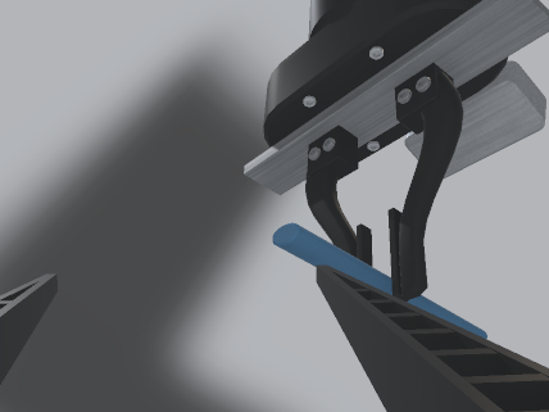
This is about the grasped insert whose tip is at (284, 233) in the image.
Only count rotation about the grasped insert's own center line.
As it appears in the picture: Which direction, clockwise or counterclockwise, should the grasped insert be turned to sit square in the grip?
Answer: counterclockwise
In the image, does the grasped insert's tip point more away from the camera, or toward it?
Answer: toward
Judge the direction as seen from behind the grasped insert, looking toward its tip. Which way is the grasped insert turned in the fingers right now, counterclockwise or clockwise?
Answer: counterclockwise
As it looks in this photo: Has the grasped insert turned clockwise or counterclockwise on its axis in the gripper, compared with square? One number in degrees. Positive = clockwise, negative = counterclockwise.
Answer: 12.8
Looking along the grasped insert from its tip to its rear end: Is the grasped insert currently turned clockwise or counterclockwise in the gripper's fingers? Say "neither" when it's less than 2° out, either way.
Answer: clockwise
